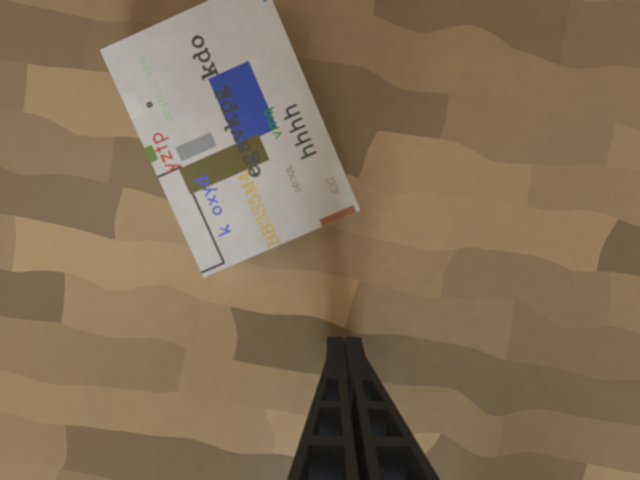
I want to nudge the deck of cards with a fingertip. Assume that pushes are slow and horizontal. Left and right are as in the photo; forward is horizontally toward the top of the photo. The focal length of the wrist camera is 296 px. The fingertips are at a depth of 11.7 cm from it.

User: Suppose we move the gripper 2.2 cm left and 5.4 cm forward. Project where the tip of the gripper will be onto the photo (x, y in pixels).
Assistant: (286, 218)

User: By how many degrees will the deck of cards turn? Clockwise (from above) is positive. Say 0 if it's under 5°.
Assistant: 0
